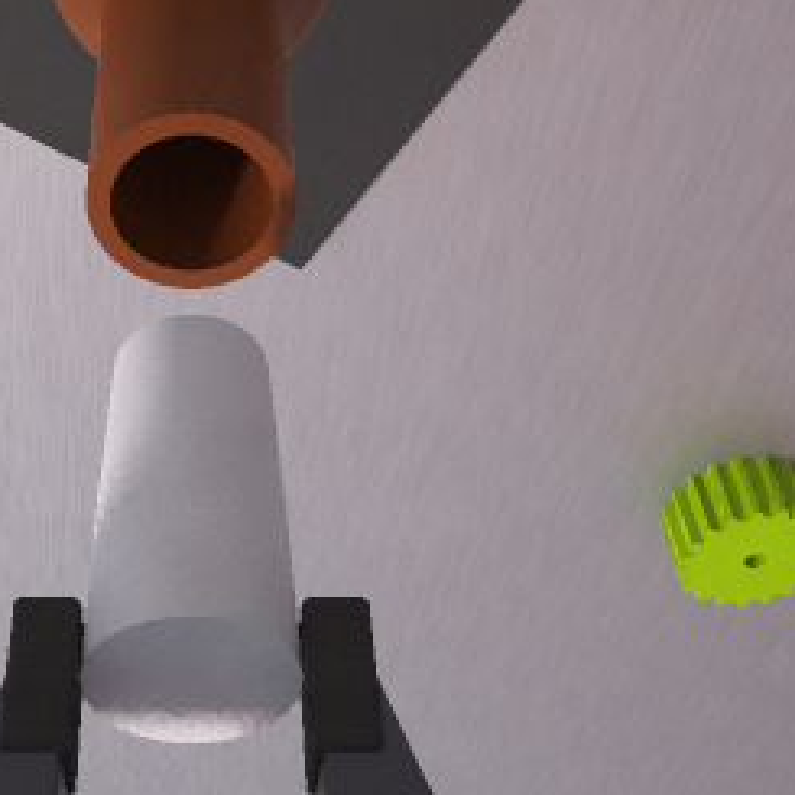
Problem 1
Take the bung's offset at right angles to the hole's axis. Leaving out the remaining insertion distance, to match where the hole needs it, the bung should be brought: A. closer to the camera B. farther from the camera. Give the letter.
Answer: A
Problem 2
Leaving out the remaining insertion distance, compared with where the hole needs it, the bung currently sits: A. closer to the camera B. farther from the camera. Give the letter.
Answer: B
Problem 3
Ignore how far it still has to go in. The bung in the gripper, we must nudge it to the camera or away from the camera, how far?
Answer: To the camera, 5 mm.
